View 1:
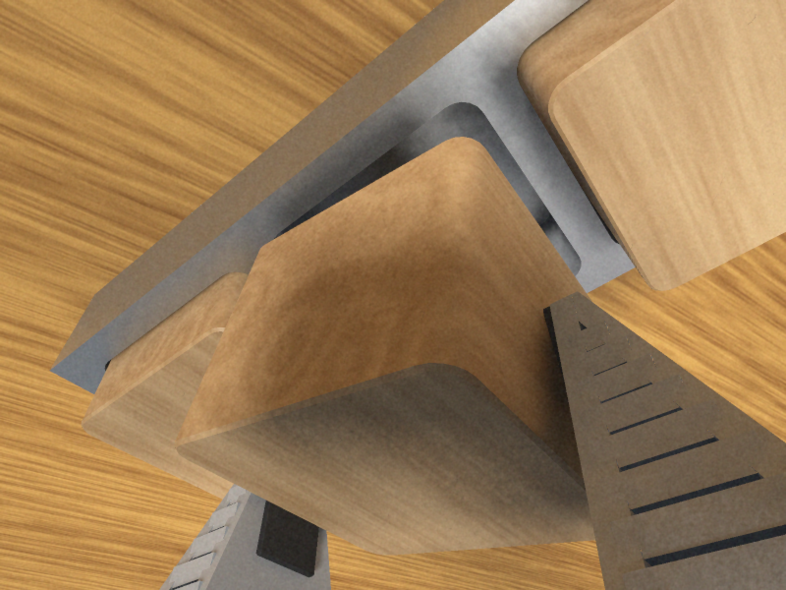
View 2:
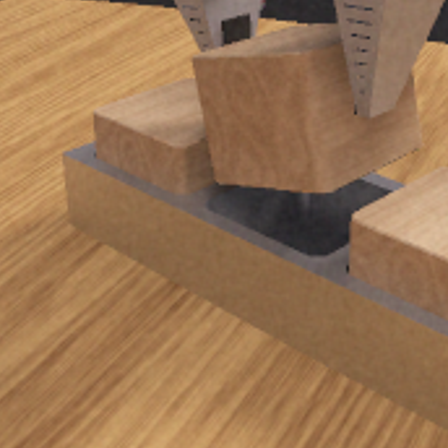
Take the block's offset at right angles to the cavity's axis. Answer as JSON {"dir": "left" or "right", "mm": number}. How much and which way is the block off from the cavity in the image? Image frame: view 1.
{"dir": "left", "mm": 2}
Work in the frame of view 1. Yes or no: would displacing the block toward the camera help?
No
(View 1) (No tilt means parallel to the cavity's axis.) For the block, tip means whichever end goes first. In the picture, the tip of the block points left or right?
right
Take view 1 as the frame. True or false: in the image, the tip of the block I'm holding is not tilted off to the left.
True
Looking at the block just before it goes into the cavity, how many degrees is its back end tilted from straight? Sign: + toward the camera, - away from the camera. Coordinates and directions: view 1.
-7°
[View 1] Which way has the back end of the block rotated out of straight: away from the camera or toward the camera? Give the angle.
Away from the camera, 7°
